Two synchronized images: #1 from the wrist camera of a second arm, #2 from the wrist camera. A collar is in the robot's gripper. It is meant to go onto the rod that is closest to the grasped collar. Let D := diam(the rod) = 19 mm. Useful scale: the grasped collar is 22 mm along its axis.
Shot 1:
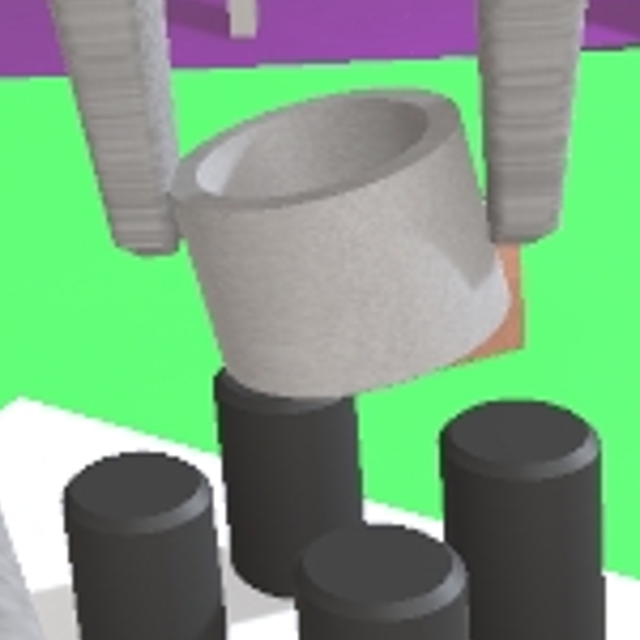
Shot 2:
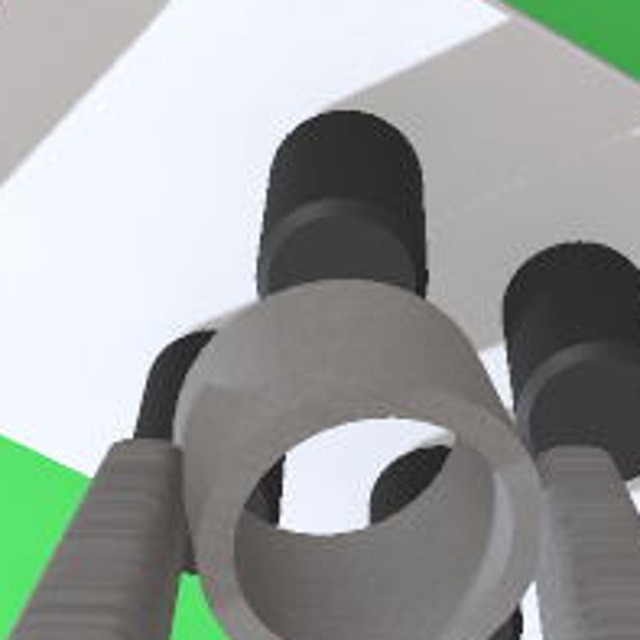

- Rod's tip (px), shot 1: (377, 561)
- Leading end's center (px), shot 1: (362, 327)
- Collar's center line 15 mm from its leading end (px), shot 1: (326, 203)
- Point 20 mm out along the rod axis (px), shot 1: (365, 405)
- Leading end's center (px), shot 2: (333, 425)
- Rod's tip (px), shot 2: (341, 284)
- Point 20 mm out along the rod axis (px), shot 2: (338, 366)
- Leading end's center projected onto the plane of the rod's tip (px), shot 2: (339, 302)
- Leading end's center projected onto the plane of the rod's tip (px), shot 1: (379, 551)
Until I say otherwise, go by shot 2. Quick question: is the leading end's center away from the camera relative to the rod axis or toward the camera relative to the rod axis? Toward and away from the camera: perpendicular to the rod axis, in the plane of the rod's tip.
Away
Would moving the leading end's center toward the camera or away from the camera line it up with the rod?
Toward
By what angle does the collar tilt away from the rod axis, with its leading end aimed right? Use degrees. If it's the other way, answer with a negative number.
-11
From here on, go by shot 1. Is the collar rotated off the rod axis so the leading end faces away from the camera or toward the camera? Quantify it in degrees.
1° toward
